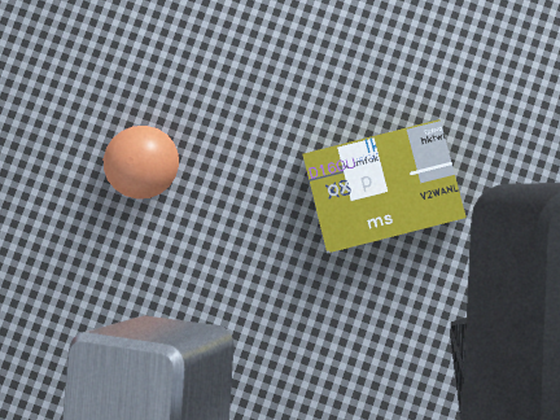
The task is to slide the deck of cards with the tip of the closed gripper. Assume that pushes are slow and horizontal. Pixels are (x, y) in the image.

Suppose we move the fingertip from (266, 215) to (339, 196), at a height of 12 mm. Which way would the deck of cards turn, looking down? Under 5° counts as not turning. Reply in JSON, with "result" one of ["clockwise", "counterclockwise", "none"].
{"result": "none"}
